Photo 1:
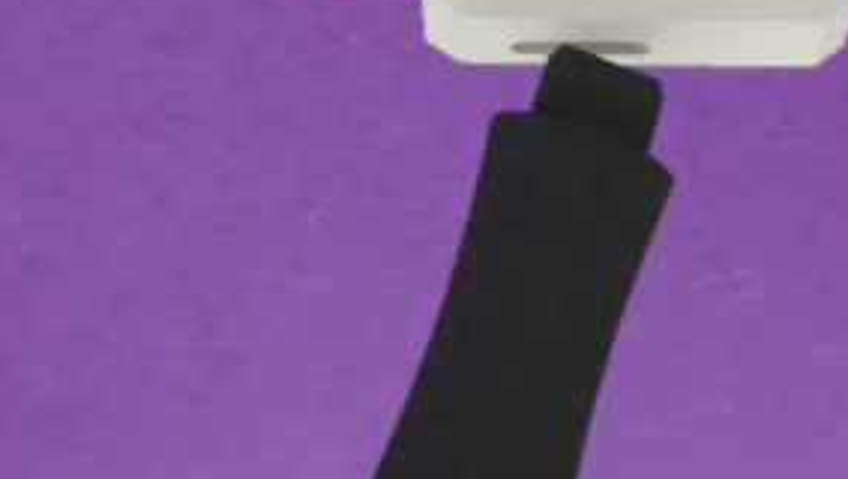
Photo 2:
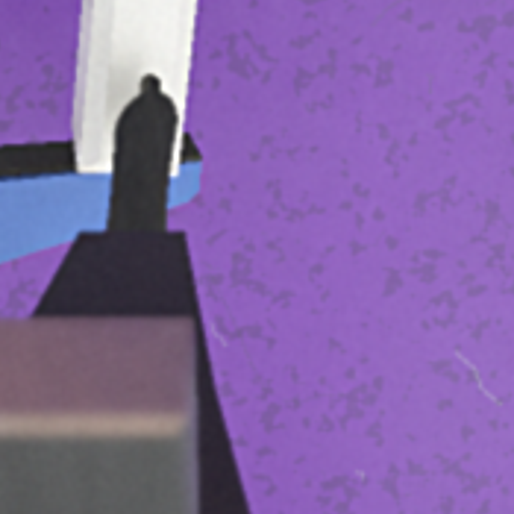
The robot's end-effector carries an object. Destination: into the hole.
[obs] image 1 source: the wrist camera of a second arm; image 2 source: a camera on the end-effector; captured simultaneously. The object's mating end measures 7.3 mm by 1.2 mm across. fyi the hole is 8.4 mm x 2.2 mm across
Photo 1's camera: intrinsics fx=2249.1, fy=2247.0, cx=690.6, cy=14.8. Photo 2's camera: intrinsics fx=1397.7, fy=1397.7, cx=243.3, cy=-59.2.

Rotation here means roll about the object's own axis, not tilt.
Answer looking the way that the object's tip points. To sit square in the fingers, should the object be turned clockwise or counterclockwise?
Counterclockwise
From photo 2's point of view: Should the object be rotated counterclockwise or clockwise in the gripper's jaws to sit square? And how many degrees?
19° counterclockwise
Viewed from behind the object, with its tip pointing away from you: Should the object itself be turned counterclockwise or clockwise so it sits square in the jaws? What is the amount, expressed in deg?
19° counterclockwise
